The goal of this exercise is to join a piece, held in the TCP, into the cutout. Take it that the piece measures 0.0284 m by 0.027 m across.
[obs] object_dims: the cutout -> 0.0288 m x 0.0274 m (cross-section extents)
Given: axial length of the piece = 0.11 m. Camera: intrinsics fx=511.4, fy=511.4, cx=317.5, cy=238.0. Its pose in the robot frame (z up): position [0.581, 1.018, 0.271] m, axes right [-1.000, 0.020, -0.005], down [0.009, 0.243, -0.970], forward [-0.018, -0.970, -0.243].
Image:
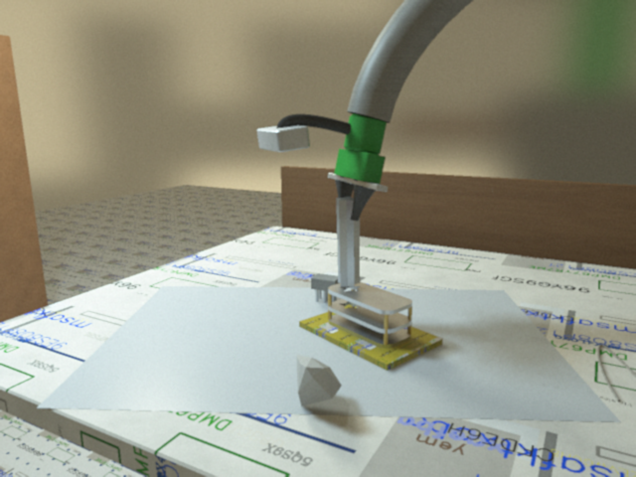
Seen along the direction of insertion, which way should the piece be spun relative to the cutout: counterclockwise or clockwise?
It should be spun counterclockwise.
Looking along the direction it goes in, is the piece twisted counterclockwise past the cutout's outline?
No.
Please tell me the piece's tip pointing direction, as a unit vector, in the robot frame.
[-0.02, -0.03, -1.00]
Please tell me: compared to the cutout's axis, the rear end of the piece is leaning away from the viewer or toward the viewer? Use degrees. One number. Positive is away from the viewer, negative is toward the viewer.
-2
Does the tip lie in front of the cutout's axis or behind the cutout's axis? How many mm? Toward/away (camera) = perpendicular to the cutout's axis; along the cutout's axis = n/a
Hard to tell from this view: probably between 4.0 mm in front and 12.0 mm behind. A closer look or another angle would help.
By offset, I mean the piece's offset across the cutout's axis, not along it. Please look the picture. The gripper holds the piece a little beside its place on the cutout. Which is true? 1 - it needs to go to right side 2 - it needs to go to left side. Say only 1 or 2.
1
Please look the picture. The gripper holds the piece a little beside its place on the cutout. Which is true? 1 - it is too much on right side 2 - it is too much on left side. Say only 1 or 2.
2
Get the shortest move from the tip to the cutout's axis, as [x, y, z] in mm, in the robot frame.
[-1.7, 6.3, 0.0]
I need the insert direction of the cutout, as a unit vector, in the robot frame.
[0.00, 0.00, -1.00]
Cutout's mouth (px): (350, 288)
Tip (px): (348, 283)
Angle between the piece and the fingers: 14 degrees
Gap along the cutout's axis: 3.5 mm
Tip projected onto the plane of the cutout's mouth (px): (348, 286)
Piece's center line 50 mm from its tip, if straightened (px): (348, 245)
